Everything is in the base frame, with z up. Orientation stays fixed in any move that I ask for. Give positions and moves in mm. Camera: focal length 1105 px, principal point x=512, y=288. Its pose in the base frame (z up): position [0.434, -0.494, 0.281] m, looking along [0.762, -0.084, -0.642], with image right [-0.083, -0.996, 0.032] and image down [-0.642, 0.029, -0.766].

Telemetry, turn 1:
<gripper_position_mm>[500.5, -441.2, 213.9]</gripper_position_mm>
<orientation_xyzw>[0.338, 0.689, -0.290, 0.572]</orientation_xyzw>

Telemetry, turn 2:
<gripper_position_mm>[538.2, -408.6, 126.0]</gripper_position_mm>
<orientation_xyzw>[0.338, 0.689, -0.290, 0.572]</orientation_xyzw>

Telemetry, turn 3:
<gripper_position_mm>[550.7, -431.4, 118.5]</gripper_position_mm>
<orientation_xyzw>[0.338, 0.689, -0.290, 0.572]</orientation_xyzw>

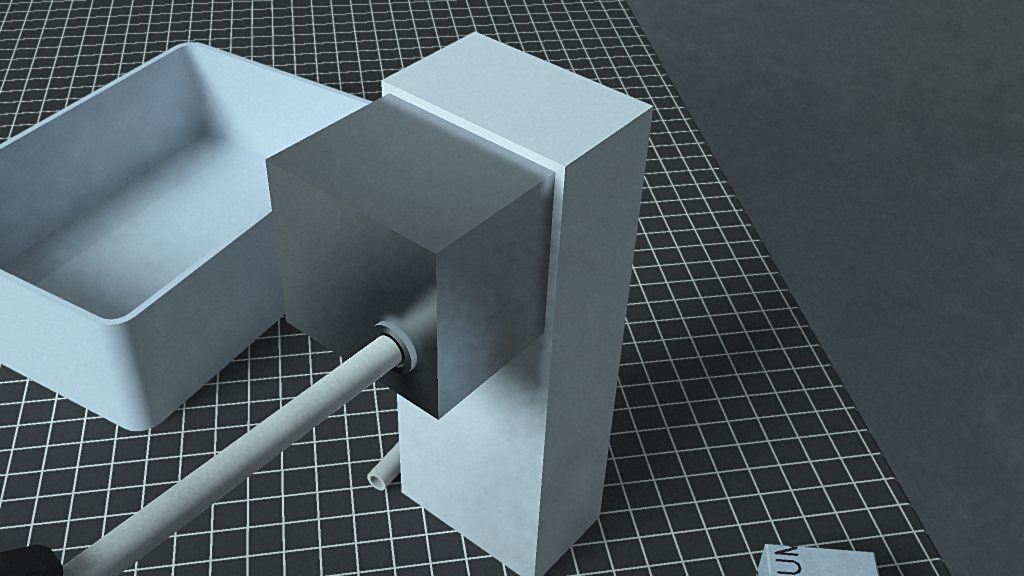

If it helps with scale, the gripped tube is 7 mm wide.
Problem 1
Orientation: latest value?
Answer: [0.338, 0.689, -0.290, 0.572]
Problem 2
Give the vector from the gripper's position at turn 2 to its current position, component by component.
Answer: [12.5, -22.8, -7.5]
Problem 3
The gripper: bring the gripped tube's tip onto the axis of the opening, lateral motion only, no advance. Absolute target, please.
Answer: [550.6, -431.5, 118.4]
